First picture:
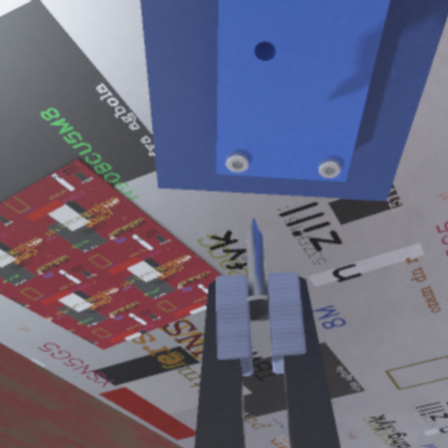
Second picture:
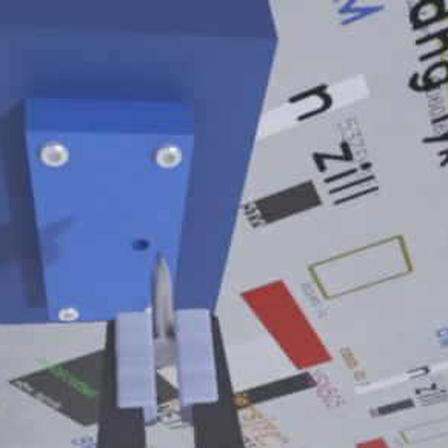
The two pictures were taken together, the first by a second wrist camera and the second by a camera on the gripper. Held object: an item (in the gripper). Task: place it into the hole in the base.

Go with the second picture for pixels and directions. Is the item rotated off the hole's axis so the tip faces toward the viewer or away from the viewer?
away

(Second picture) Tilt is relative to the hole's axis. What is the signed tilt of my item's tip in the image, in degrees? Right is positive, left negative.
2°

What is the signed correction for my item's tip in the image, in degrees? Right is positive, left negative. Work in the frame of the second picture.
-2°

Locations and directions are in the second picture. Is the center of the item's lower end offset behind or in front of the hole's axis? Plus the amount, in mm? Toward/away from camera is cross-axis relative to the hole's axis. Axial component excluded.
in front, 28.5 mm

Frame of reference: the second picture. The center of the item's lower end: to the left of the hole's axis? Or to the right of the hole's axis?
right

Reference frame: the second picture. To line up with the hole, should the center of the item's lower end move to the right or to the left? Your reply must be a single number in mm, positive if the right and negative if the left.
-4.2

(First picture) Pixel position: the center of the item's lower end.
[253, 218]

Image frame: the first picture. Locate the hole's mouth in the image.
[265, 51]

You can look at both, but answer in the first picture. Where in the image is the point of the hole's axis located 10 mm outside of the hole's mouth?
[265, 79]

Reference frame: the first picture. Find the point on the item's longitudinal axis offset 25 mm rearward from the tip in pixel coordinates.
[259, 306]

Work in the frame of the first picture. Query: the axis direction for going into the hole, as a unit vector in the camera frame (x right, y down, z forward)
[-0.07, -0.84, 0.54]

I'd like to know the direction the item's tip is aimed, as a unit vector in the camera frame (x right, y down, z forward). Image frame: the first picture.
[-0.11, -0.86, 0.50]

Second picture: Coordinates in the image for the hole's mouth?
[140, 245]

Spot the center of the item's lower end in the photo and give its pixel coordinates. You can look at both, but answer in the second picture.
[158, 251]

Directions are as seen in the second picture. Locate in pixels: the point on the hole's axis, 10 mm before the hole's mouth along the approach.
[142, 275]

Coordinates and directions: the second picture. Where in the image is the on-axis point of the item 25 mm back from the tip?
[164, 350]

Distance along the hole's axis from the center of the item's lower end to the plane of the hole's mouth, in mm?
24.5 mm

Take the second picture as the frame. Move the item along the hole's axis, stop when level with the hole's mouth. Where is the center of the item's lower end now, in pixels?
[149, 166]

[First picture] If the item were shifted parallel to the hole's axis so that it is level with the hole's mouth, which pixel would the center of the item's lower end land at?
[252, 148]

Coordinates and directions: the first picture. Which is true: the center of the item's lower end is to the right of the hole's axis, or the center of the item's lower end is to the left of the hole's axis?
left

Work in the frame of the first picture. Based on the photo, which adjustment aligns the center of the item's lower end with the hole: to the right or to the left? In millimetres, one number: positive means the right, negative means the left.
3.4
